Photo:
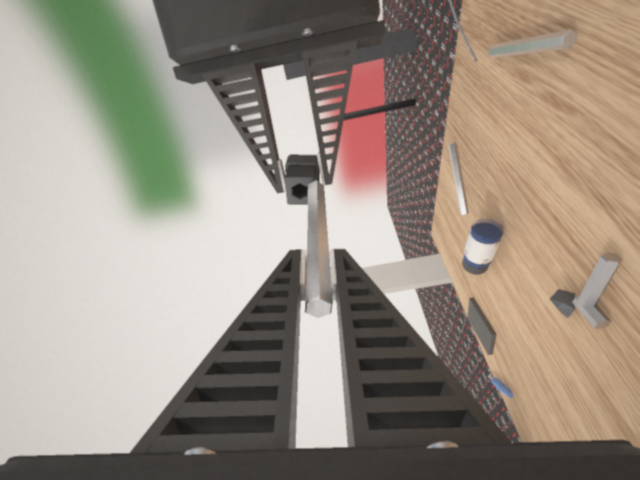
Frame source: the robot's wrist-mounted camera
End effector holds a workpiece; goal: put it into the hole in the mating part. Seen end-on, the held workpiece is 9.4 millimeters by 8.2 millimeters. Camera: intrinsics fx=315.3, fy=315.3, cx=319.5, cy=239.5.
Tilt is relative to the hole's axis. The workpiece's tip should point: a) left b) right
b
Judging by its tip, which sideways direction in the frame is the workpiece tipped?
Left
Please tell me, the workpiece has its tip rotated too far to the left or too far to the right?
Too far to the left.
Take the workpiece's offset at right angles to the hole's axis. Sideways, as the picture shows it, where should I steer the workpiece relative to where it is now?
Further left
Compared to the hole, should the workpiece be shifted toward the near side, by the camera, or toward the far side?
Toward the far side, 5.5 mm.
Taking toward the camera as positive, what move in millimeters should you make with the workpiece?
-5.5 mm
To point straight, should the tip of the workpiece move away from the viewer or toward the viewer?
toward
